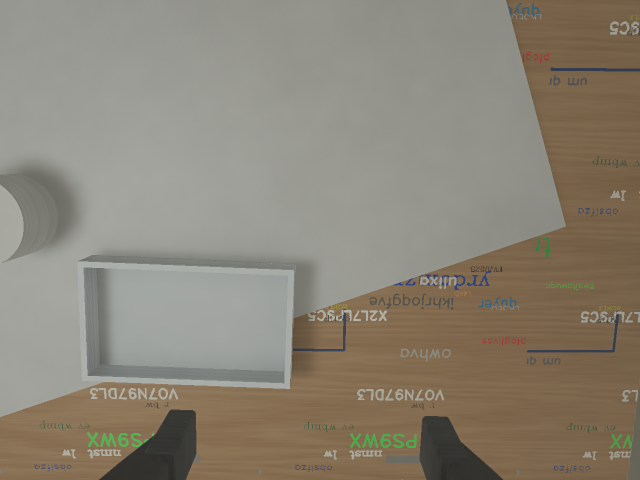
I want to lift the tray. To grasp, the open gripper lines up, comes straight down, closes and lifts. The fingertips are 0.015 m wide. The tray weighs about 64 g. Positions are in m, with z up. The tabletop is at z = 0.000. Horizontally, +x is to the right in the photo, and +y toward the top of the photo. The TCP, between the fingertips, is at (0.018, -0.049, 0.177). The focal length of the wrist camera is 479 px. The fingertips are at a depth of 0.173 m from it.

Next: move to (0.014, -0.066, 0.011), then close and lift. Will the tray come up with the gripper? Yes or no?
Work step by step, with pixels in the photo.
Open fingertips: (250, 324) and (364, 327)
Their height above the table: 0.011 m
Way in: clear.
The fingers overlap it by 0.011 m from their tips.
Width at the pads: 0.003 m
Once gripped, the pads press on it head-on.
Weight: about 64 g
Center of mass: (191, 319), 0.071 m horizontally from the middle of where it's gripped
The pads can hold that.
Answer: Yes
